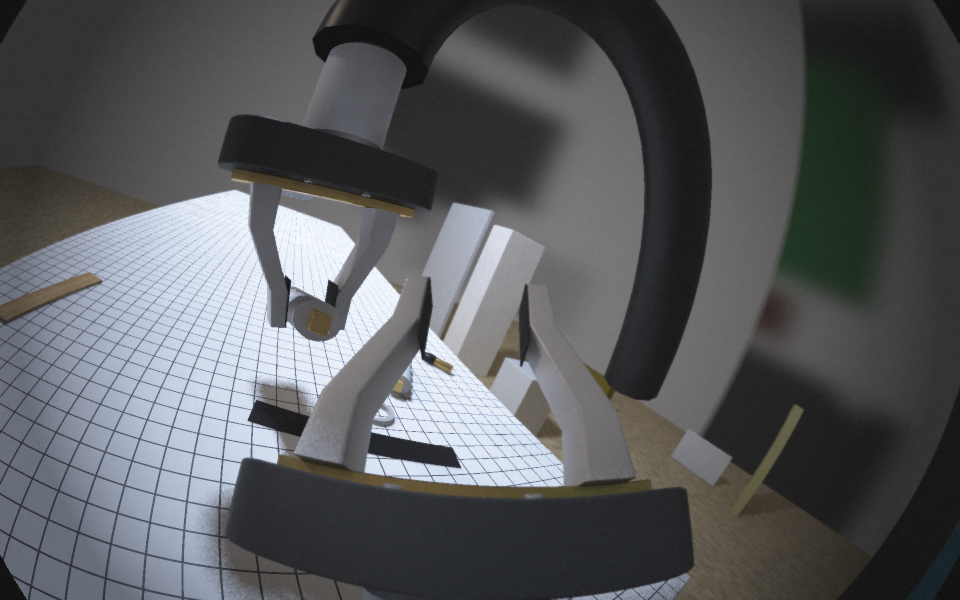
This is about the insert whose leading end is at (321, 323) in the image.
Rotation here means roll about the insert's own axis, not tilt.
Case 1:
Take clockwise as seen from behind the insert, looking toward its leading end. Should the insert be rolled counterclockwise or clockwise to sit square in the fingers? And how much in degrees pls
Clockwise, 14°
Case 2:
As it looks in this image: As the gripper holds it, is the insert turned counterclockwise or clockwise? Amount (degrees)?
Clockwise, 14°
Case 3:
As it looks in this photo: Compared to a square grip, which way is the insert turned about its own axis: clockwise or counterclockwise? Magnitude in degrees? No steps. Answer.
Clockwise, 14°
